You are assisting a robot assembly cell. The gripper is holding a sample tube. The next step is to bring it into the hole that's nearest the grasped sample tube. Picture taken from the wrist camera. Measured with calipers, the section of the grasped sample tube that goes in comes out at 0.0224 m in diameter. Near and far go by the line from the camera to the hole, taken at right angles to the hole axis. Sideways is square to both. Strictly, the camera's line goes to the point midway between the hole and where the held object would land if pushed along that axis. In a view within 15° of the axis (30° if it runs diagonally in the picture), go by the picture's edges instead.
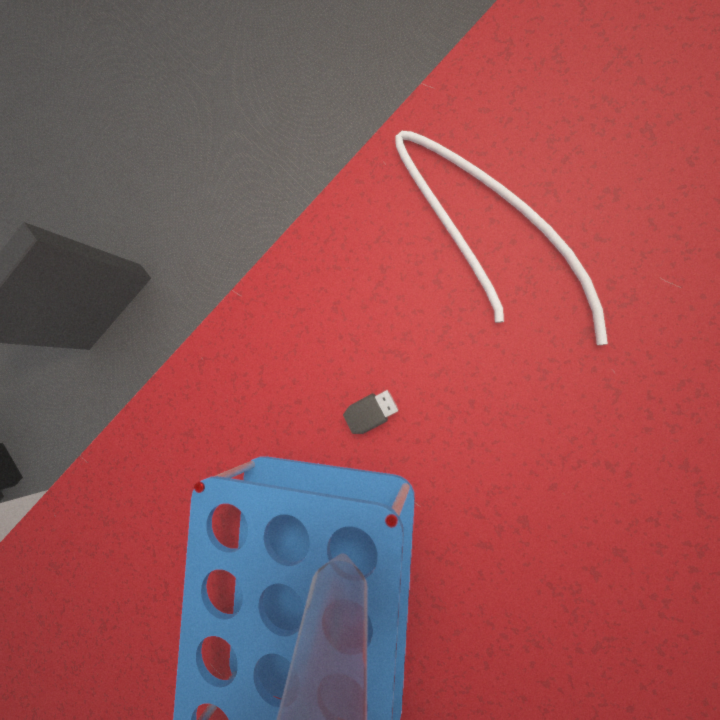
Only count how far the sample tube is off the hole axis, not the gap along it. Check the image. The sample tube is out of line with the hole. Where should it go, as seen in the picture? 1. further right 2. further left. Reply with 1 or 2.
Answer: 1
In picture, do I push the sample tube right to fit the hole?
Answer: Yes
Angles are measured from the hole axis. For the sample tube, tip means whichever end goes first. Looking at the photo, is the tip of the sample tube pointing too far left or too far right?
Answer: It's pointing too far left.
